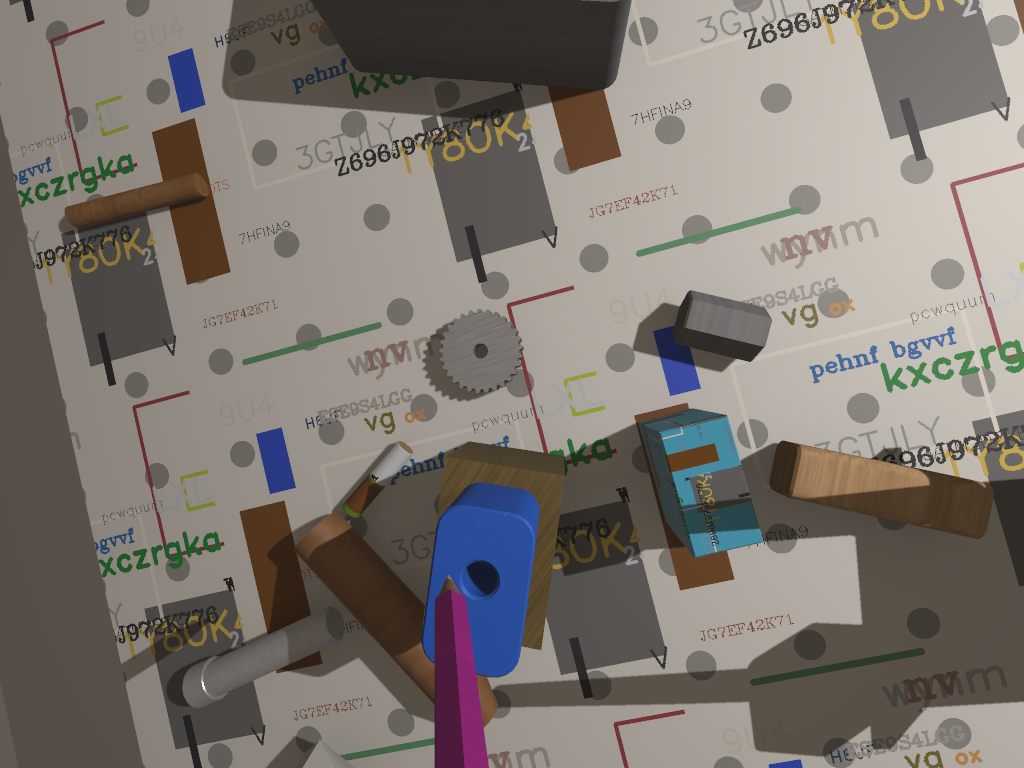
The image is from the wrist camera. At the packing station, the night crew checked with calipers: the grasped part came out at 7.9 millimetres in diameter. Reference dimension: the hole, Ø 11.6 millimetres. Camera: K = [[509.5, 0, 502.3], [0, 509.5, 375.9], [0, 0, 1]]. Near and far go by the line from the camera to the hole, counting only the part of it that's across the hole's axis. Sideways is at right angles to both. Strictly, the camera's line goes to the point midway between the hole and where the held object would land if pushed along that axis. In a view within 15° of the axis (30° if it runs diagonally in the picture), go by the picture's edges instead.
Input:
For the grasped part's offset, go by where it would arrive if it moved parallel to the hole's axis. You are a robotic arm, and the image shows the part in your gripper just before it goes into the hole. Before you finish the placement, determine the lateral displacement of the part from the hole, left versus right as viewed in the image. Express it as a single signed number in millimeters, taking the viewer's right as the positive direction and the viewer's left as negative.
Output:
-8.5 mm

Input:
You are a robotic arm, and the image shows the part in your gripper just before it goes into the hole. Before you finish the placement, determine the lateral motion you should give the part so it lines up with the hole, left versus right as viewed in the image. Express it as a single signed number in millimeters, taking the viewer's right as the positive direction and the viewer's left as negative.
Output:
+8.5 mm

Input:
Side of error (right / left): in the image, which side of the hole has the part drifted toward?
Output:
Left

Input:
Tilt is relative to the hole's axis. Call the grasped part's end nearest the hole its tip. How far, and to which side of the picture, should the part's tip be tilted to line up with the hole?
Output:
13° to the right

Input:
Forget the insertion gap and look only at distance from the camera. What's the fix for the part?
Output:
Move it away from the camera.
